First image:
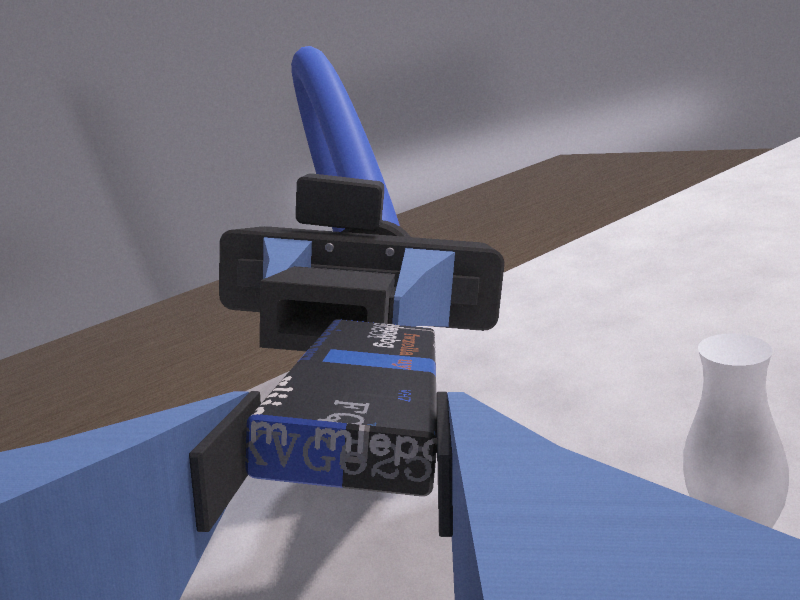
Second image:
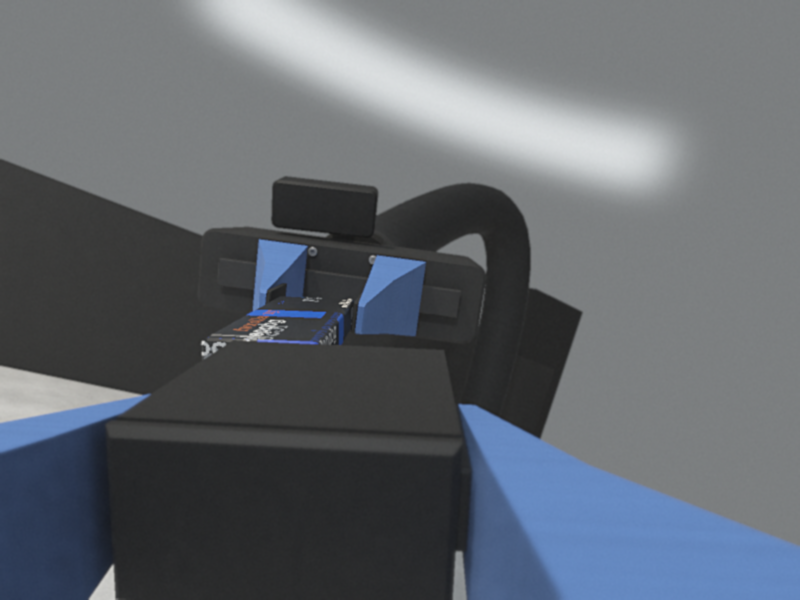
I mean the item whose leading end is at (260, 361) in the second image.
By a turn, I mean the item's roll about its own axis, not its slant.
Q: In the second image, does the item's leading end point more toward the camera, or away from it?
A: Toward
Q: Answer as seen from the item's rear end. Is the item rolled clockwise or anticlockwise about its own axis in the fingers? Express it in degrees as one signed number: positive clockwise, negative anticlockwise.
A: 6
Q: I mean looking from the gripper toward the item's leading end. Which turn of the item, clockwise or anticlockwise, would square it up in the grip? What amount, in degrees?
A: Anticlockwise, 6 deg
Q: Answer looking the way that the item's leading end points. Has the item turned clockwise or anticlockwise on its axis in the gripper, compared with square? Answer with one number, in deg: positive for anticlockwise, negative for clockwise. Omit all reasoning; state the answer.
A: -6
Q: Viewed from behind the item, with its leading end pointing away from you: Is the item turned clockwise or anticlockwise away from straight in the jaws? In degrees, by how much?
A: Clockwise, 6 deg
